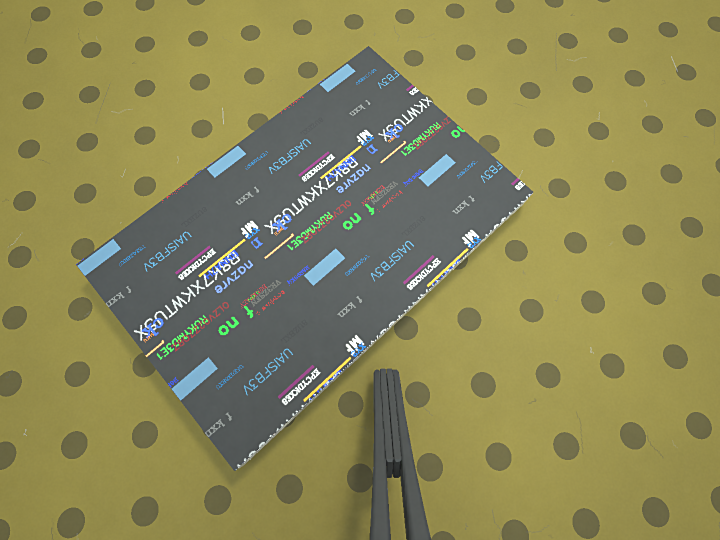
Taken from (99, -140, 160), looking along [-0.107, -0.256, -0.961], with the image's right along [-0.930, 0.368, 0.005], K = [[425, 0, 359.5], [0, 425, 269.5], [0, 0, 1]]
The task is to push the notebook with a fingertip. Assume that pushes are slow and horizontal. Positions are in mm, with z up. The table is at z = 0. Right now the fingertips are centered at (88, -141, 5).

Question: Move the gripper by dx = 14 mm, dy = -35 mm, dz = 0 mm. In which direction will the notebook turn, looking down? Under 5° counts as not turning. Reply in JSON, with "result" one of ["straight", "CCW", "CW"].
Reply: {"result": "CW"}

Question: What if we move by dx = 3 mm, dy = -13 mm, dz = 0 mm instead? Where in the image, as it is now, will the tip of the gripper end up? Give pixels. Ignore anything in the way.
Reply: (363, 346)

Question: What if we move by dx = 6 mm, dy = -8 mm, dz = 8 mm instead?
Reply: (362, 359)

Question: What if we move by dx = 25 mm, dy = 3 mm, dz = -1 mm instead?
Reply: (322, 413)
